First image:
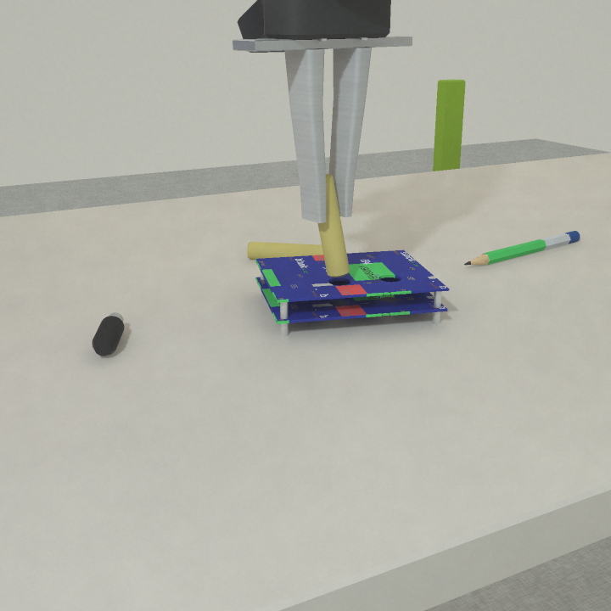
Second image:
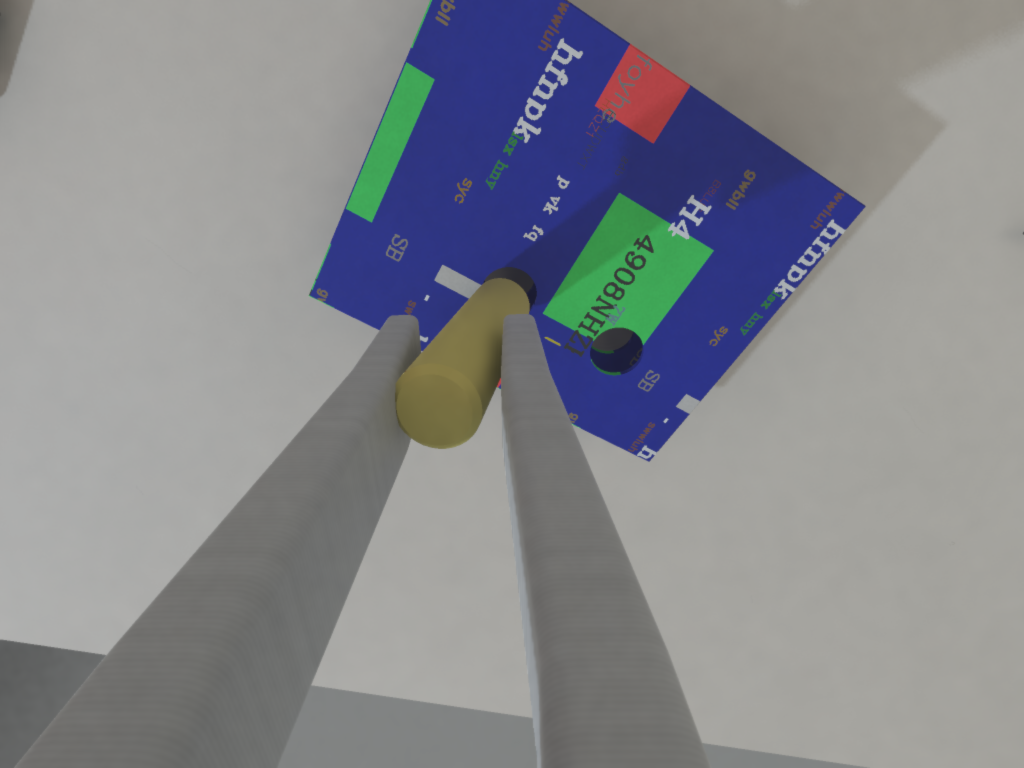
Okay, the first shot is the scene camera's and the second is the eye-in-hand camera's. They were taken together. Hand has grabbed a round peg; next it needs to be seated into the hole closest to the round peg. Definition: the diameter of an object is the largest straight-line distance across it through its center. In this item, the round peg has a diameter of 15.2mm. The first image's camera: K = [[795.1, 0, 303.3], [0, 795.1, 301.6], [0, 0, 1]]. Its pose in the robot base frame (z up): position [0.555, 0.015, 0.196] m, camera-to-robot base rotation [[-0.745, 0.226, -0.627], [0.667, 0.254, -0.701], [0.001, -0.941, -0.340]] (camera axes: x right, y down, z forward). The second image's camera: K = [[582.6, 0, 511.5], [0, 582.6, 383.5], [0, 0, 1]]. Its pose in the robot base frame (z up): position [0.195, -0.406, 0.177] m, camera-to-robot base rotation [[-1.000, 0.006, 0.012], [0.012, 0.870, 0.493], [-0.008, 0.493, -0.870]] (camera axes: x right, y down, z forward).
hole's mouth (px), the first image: (339, 281)
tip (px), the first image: (338, 274)
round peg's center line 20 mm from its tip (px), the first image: (333, 245)
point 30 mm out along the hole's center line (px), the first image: (340, 238)
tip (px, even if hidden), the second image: (501, 305)
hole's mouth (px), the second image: (508, 294)
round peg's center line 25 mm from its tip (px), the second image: (483, 333)
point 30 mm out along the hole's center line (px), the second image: (507, 341)
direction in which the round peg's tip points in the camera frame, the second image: [0.15, -0.38, 0.92]
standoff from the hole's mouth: 6 mm
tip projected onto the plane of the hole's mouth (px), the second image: (502, 297)
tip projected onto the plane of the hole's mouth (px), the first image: (338, 282)
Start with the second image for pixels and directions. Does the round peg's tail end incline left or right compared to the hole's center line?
left
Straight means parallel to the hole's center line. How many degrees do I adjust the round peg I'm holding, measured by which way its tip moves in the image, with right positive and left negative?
-8°
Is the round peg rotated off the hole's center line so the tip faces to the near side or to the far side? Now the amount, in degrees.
far side, 7°
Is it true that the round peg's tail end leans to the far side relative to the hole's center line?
no
